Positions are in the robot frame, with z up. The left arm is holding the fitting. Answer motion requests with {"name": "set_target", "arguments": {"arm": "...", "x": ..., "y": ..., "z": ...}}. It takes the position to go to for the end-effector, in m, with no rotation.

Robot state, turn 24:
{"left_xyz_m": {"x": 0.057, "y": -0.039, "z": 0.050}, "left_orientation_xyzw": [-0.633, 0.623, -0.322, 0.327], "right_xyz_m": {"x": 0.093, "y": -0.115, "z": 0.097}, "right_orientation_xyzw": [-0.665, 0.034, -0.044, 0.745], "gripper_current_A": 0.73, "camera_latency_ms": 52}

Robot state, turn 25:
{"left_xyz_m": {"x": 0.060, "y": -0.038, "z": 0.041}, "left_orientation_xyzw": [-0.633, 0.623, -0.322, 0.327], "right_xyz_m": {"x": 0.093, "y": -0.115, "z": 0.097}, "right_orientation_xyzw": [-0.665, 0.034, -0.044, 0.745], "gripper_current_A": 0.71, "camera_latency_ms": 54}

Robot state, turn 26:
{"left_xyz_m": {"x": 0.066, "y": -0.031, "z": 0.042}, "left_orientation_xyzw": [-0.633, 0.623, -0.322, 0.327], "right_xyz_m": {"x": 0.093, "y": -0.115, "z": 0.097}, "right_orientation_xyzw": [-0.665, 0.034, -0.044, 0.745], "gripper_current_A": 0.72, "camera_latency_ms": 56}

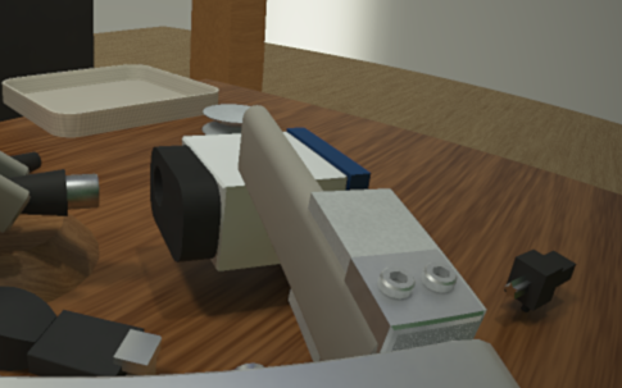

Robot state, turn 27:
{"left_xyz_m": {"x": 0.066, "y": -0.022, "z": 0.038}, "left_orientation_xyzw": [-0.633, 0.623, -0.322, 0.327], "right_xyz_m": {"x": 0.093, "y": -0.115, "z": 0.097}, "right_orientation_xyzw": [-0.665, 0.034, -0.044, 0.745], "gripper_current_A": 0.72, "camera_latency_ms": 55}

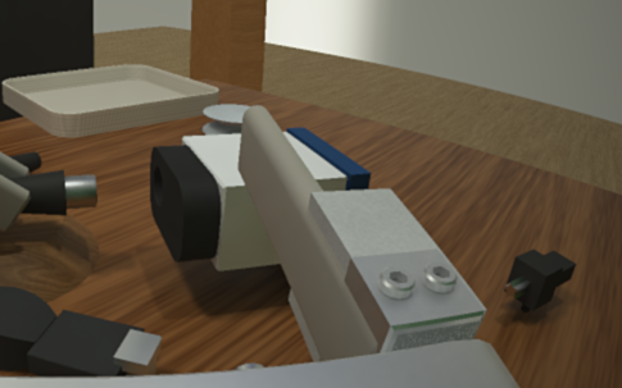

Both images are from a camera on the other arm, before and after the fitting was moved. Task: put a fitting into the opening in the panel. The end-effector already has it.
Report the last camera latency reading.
55 ms

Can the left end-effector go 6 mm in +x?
{"name": "set_target", "arguments": {"arm": "left", "x": 0.072, "y": -0.022, "z": 0.038}}
